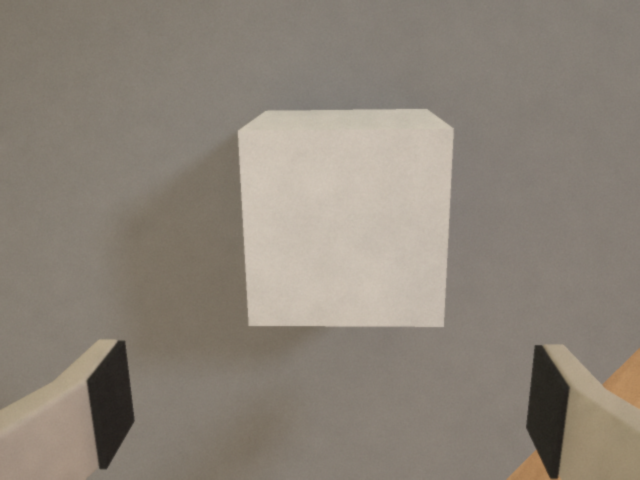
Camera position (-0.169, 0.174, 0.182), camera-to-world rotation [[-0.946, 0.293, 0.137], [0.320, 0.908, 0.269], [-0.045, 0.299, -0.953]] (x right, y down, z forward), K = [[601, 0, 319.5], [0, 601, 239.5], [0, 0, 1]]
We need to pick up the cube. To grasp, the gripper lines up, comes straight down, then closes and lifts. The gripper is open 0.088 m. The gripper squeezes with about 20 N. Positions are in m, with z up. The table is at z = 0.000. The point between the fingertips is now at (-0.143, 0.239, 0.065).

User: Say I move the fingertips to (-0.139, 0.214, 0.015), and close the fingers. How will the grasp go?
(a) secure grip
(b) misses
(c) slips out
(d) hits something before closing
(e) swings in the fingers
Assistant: a

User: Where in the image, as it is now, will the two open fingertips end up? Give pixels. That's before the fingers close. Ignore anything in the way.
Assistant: (142, 223) and (446, 223)

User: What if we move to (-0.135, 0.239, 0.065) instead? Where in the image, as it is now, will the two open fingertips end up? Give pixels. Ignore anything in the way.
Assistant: (96, 390) and (491, 396)

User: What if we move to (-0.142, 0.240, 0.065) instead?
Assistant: (127, 386) and (525, 392)
